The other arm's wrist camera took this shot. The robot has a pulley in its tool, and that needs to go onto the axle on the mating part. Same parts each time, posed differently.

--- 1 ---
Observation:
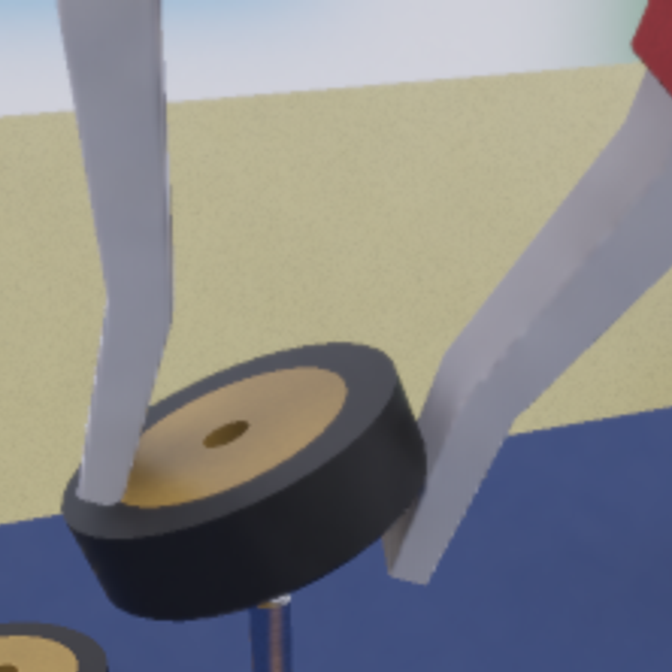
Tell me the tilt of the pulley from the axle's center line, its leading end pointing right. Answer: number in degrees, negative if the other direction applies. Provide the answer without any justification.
+20
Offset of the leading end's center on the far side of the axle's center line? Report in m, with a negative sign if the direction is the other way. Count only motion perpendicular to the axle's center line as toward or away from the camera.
-0.004
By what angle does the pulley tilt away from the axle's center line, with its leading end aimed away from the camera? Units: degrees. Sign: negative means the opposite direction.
+1
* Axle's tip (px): x=269, y=594

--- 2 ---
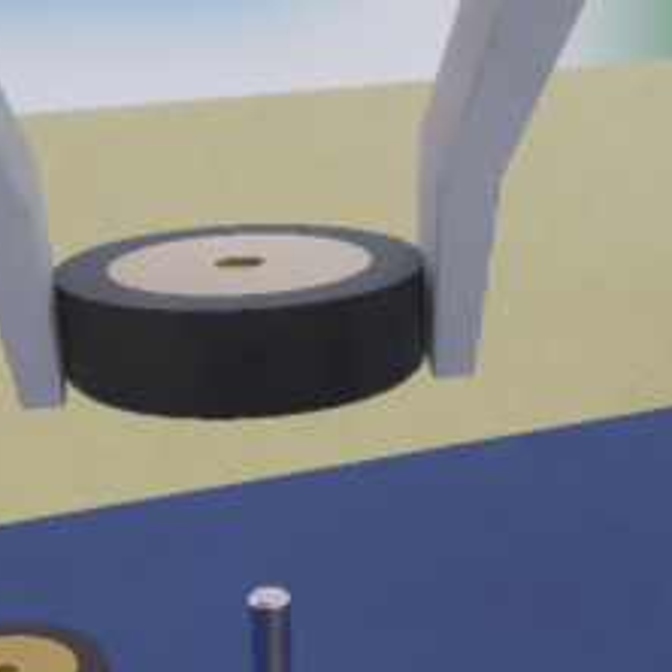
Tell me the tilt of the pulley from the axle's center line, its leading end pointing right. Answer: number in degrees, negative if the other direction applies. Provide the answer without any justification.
+1
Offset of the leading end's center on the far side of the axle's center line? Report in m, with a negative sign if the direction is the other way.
+0.003
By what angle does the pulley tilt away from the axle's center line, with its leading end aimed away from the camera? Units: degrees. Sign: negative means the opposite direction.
-3
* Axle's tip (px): x=269, y=594

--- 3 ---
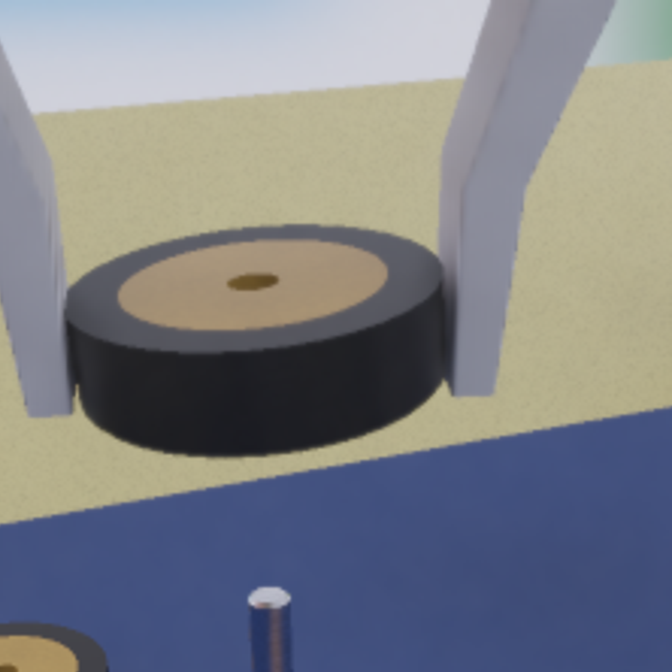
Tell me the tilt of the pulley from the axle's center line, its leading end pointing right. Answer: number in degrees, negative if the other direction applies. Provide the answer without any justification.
+4
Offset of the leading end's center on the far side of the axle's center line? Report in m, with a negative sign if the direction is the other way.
-0.002
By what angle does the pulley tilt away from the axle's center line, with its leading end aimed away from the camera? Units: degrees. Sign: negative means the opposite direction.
+2
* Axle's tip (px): x=269, y=594

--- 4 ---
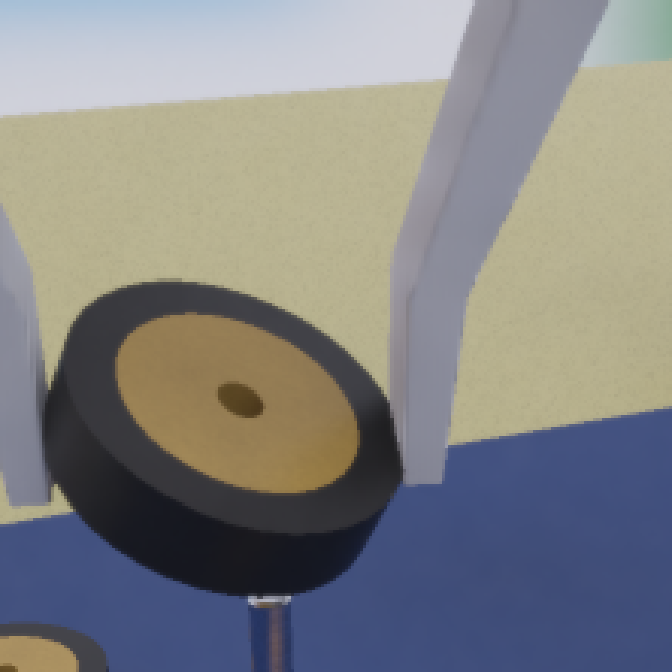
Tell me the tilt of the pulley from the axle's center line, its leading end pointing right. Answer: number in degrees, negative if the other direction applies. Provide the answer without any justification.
-21
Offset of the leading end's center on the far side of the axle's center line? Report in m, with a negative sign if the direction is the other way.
+0.004
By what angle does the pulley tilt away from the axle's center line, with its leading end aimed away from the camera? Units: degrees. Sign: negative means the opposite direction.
+20
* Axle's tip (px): x=269, y=594

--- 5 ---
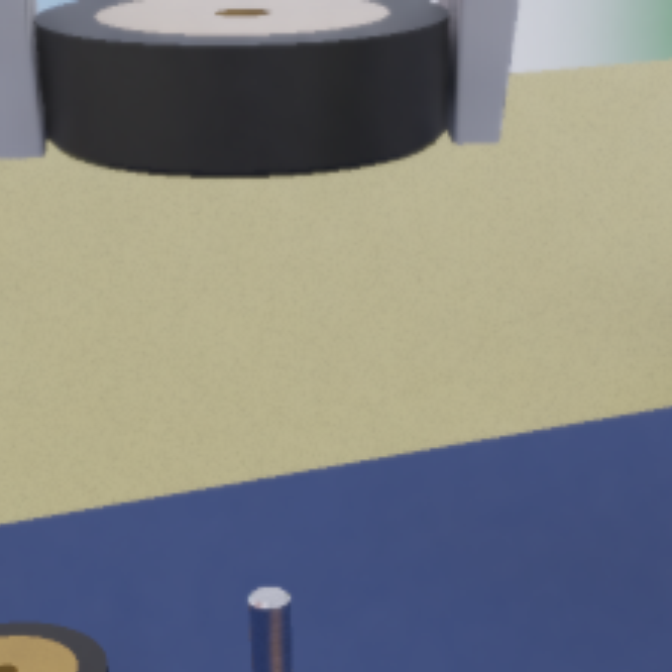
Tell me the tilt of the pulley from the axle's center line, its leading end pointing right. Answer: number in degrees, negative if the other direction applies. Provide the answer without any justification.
0
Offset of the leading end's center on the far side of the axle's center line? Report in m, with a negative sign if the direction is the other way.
0.000
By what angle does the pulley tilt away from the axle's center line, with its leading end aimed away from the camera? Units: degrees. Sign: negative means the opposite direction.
0
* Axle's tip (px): x=269, y=594

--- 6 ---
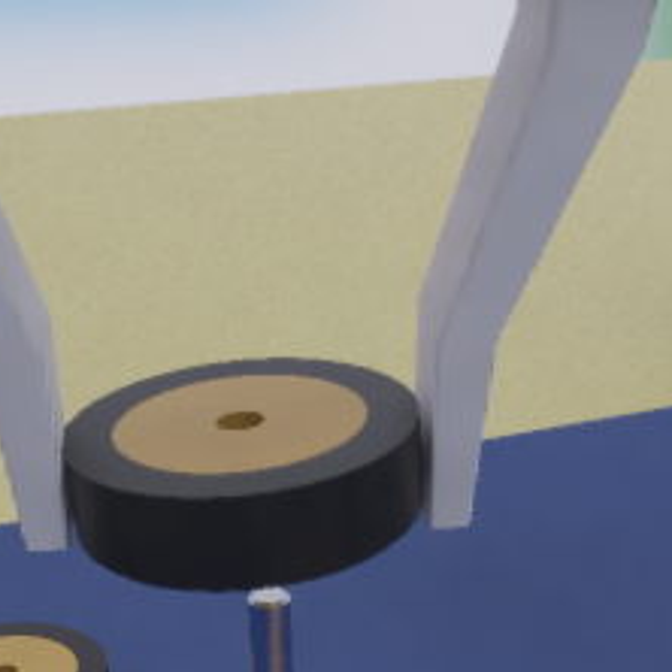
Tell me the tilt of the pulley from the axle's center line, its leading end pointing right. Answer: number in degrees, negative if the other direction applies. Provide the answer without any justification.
+4
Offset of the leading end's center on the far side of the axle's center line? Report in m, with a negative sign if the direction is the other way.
-0.002
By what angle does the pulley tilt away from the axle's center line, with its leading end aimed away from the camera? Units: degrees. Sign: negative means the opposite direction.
0
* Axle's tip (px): x=269, y=594

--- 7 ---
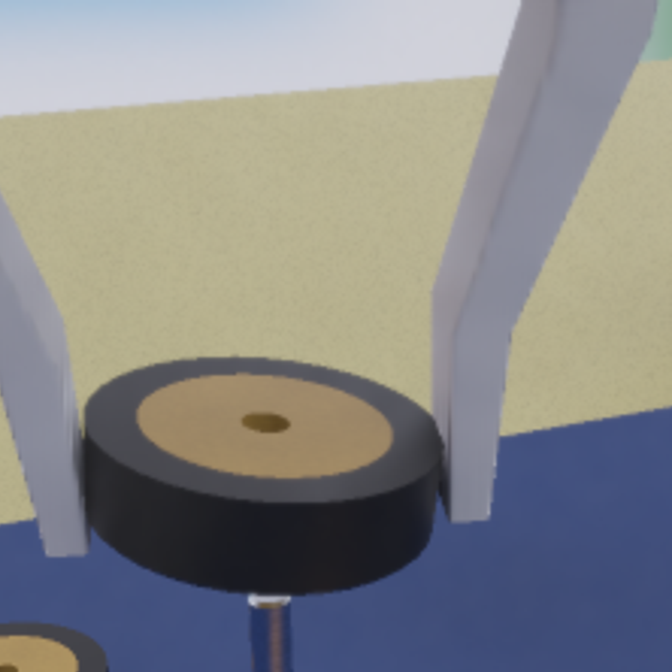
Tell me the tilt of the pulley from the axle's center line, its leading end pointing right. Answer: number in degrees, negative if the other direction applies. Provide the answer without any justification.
-6
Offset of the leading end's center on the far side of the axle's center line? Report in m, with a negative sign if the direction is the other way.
-0.002
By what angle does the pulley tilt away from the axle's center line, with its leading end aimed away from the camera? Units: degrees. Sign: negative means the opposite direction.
+2
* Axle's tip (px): x=269, y=594

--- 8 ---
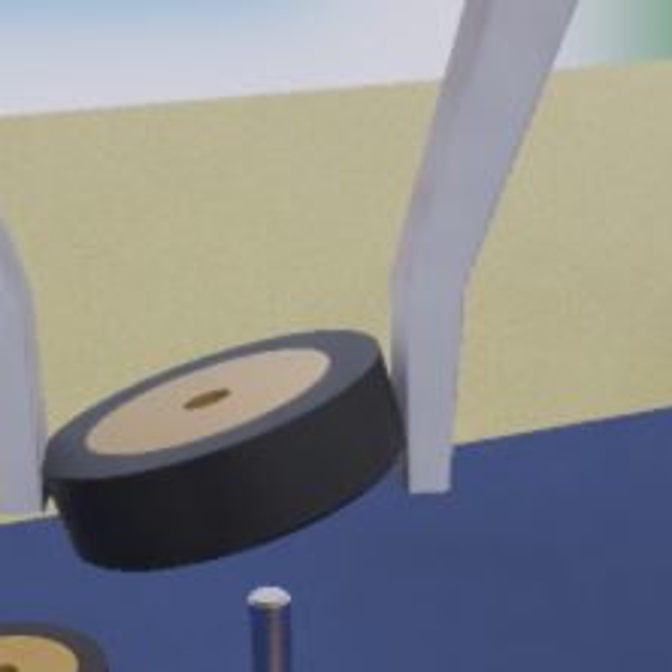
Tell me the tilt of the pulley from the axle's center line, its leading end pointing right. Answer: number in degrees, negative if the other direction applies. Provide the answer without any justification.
+16
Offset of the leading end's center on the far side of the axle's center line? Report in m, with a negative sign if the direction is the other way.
-0.002
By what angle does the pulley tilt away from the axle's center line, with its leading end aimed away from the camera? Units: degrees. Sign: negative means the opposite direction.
-5
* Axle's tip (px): x=269, y=594
